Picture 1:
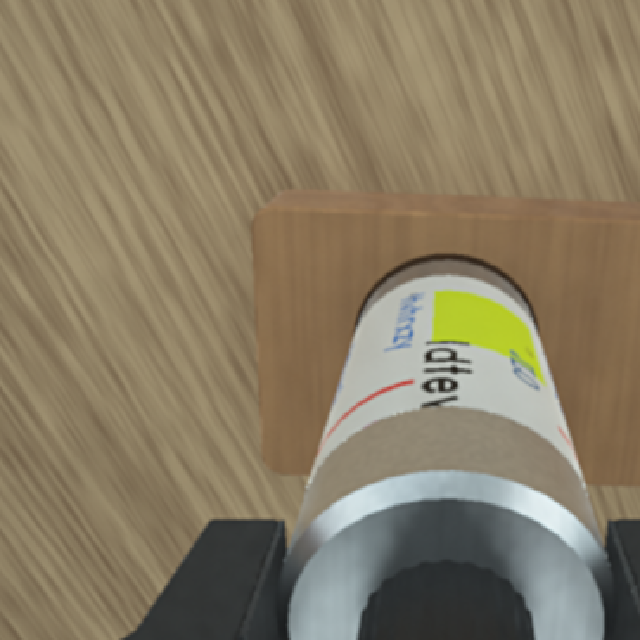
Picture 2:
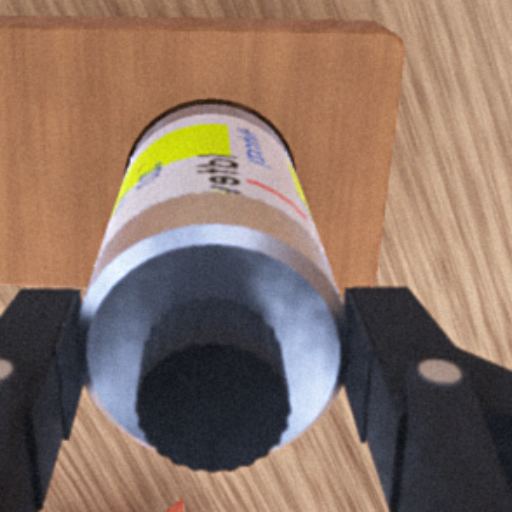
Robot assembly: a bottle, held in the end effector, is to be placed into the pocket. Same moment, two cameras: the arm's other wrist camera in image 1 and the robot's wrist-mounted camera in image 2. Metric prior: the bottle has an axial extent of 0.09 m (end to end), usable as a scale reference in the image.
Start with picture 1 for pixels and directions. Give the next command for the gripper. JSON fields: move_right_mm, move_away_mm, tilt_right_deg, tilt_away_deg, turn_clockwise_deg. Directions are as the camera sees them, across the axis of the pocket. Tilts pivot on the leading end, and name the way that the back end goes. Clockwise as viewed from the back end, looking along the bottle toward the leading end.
{"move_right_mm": 0.0, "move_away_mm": 0.0, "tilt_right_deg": 0, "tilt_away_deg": 0, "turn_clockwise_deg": 0}
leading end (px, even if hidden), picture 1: (446, 342)
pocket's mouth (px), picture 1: (446, 341)
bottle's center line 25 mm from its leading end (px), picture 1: (446, 398)
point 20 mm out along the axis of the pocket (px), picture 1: (446, 384)
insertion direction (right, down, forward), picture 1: [0.00, -0.29, 0.96]
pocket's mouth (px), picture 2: (209, 183)
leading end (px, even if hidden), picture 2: (209, 183)
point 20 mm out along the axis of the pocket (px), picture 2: (210, 213)
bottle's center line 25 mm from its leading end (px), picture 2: (210, 222)
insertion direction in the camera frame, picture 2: [0.05, -0.37, 0.93]
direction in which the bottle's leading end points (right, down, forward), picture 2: [0.05, -0.36, 0.93]
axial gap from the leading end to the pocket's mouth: 0.3 mm
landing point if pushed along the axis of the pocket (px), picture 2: (209, 183)
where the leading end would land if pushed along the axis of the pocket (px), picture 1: (446, 341)

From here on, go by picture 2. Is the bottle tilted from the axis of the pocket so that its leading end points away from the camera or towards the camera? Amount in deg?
0°
